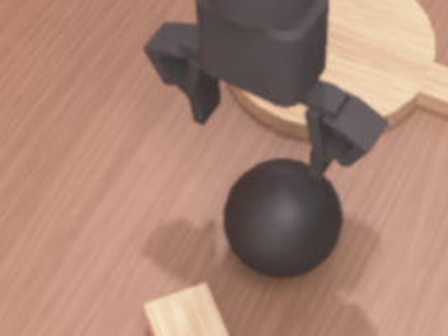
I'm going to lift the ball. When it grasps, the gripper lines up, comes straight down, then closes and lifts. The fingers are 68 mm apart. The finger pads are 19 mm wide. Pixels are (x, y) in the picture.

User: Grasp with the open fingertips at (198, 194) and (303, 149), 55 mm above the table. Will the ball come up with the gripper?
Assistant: No.
